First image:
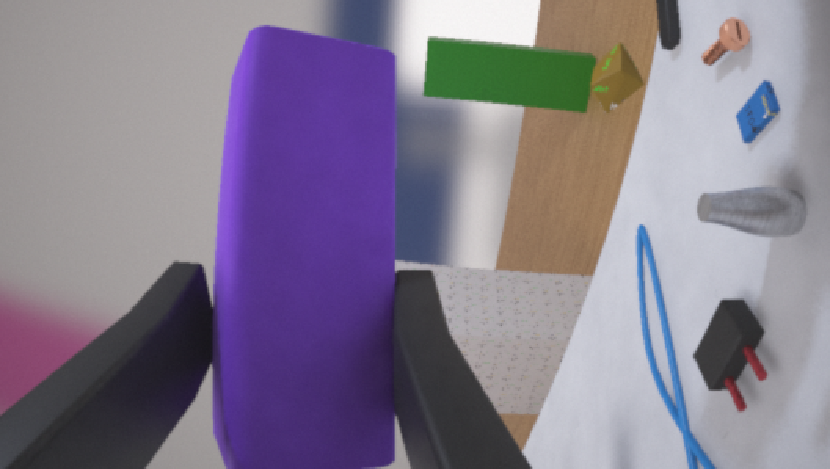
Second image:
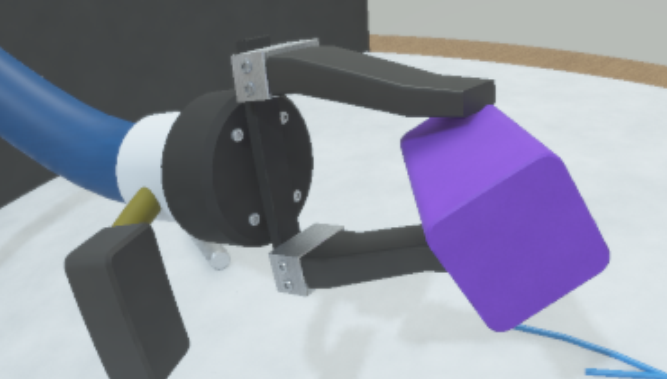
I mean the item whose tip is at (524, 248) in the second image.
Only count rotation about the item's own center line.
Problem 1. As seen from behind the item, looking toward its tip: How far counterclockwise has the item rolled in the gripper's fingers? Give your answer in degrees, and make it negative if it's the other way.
-26.3
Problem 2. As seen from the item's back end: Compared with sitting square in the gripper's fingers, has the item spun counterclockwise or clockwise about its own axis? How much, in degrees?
clockwise, 26.3°
